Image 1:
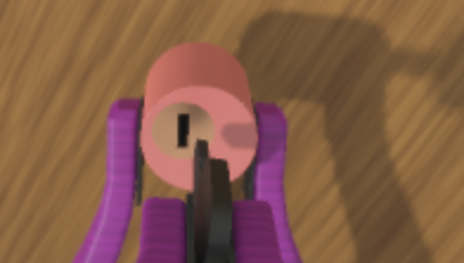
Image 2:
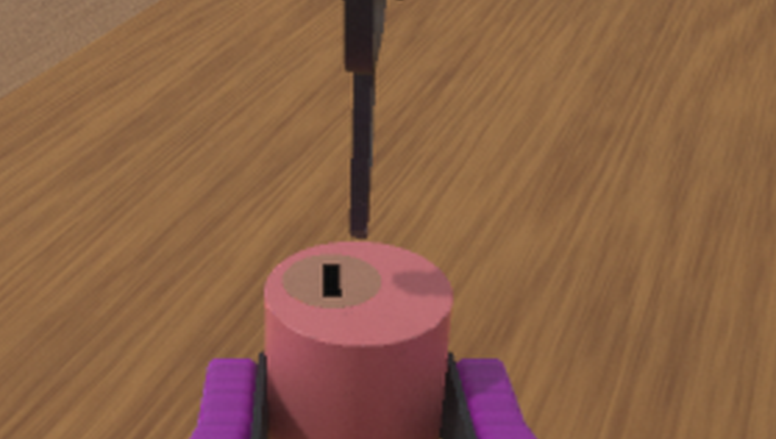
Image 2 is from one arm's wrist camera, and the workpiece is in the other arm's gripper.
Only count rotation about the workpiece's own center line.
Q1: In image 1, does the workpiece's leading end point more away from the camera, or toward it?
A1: Away

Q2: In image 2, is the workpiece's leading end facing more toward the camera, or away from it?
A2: Away
